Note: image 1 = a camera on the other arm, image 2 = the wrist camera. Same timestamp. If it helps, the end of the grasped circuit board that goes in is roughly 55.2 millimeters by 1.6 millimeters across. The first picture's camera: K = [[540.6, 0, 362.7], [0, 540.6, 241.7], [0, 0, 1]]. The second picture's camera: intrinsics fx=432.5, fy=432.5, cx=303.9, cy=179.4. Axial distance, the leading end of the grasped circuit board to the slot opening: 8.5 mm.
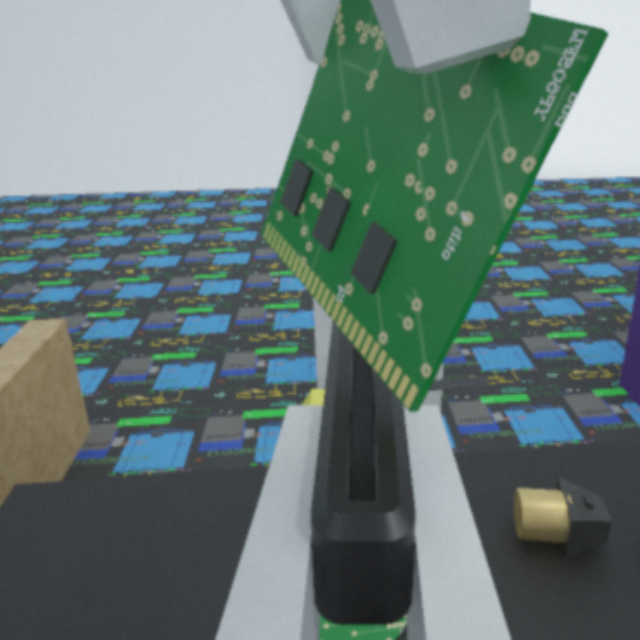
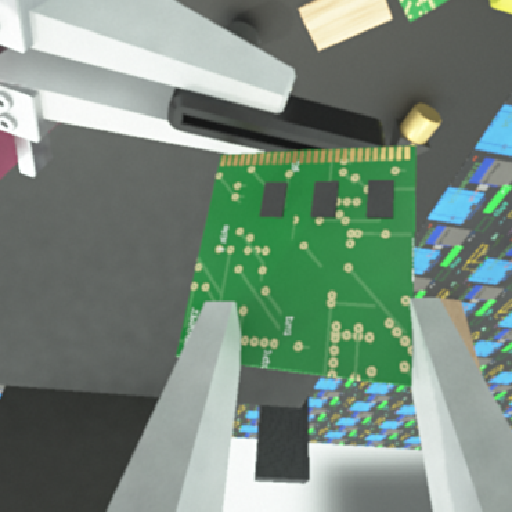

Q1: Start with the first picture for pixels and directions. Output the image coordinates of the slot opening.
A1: [362, 370]

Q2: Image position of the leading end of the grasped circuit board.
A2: [323, 306]

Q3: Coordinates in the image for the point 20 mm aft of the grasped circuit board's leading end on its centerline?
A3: [363, 207]

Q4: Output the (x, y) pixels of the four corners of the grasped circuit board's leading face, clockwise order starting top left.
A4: [261, 237], [268, 237], [414, 409], [406, 410]

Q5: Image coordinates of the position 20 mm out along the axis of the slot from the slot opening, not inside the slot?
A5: [362, 262]

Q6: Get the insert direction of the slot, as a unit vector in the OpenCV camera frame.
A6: [0.00, 0.94, 0.33]

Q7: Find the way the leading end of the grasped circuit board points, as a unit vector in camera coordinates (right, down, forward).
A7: [-0.36, 0.88, 0.32]

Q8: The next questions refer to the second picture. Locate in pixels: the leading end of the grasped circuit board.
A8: [311, 151]

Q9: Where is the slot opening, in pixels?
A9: [280, 143]

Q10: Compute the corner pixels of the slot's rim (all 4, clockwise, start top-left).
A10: [183, 114], [371, 160], [366, 168], [181, 123]

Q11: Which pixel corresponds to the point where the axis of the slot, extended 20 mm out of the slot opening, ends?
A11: [277, 192]

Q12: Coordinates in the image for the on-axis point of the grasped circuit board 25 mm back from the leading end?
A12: [300, 238]

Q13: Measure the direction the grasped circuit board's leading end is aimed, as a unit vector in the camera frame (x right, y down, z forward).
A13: [0.12, -0.90, 0.41]

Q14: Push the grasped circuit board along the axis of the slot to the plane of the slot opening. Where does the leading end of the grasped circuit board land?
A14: [311, 131]

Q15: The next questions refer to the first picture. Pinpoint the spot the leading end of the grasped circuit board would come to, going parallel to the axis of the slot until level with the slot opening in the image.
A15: [324, 348]

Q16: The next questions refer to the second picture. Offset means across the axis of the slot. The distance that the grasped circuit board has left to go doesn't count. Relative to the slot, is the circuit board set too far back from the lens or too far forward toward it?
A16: Too far forward toward the lens, 4.7 mm.

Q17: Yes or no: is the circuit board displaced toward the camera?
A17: Yes

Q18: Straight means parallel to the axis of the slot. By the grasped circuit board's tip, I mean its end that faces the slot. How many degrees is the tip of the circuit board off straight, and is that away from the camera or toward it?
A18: 20°, toward the camera

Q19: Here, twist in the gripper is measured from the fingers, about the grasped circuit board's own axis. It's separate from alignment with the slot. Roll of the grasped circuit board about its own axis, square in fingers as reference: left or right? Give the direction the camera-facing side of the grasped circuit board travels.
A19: Left

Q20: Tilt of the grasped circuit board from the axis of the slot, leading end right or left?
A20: Right

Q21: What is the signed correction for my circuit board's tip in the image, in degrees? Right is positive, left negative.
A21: -6°

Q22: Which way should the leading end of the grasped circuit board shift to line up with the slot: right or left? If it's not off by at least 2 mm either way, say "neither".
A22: Left

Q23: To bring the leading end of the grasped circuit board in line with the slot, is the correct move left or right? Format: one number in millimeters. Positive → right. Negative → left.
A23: -9.0

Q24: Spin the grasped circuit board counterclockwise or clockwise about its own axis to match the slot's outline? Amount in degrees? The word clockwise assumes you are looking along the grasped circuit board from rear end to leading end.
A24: 34° clockwise
